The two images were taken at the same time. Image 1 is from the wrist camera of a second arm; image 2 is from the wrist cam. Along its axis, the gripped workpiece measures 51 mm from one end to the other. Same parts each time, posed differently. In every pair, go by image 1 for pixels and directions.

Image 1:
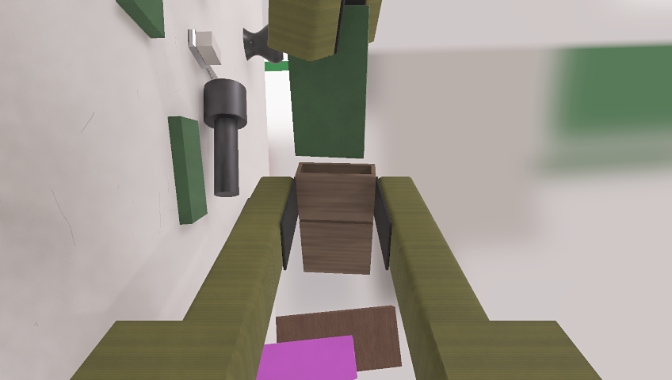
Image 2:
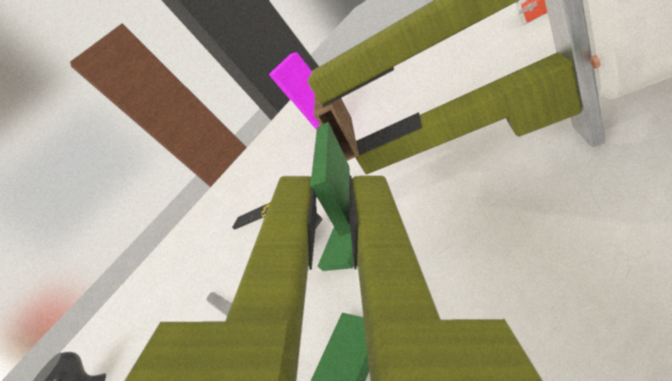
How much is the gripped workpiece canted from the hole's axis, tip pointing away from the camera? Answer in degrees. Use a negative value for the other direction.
-2.4
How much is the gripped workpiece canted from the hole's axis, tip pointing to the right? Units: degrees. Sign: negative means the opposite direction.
-0.2
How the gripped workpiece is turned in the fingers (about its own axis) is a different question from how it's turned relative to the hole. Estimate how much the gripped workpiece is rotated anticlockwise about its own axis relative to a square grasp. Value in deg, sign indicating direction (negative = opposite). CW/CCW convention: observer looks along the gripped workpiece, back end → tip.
+23.9
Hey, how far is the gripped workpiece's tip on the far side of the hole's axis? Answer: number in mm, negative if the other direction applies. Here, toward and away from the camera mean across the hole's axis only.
+4
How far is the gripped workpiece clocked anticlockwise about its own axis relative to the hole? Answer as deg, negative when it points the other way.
-3.0
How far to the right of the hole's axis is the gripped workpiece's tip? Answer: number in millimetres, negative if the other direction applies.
-2
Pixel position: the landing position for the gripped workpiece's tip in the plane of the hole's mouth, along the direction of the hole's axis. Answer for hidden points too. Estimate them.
(330, 164)

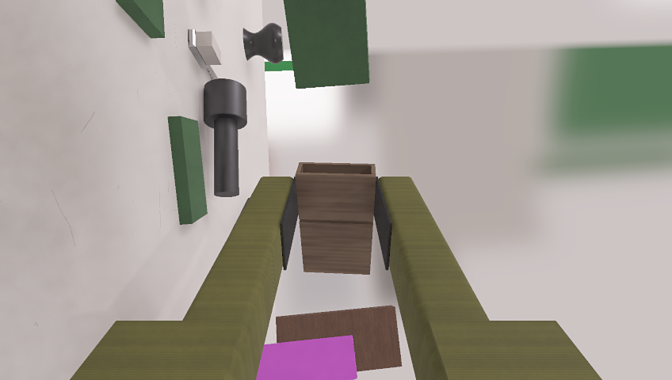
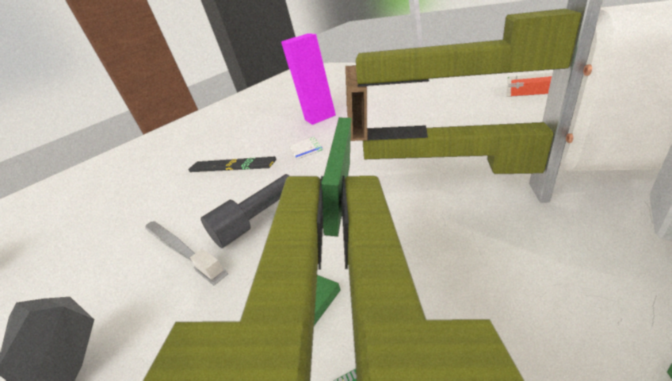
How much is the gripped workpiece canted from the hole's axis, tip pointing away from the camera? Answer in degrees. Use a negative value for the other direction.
-8.4
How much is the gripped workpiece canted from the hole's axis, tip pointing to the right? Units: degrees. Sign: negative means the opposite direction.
+4.8
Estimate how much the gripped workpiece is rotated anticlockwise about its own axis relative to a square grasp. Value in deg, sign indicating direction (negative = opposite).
+0.4
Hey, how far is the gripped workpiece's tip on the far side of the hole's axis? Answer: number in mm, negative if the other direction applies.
+9
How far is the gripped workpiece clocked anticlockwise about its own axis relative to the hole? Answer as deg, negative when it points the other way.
-3.1
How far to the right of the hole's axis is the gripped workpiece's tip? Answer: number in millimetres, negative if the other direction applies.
-1
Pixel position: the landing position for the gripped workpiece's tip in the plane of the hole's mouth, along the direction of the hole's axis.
(334, 158)

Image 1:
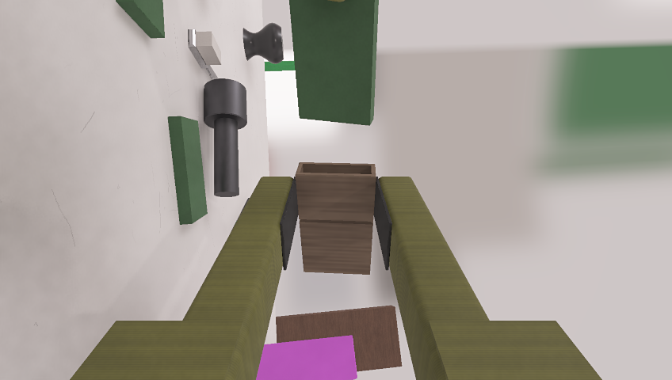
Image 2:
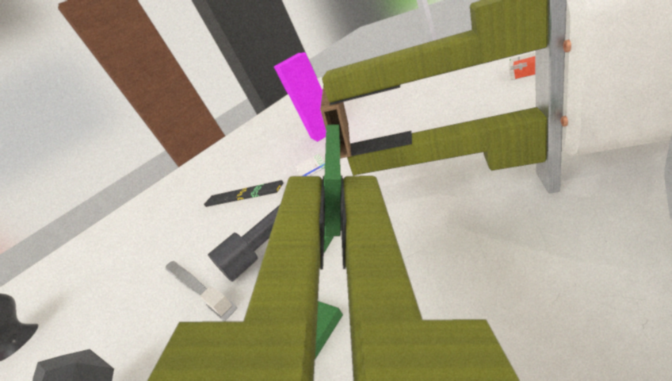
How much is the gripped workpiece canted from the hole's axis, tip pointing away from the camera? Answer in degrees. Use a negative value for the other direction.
+0.5
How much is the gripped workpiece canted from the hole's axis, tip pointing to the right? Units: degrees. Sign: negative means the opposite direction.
+0.5
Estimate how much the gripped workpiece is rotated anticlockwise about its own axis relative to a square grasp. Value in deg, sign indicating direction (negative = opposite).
0.0
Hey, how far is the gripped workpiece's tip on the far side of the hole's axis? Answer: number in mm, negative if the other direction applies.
+2
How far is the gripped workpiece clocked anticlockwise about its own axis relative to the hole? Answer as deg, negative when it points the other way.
-13.5
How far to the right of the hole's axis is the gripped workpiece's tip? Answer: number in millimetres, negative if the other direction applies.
0
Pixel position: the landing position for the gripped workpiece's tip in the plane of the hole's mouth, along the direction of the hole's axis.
(336, 166)
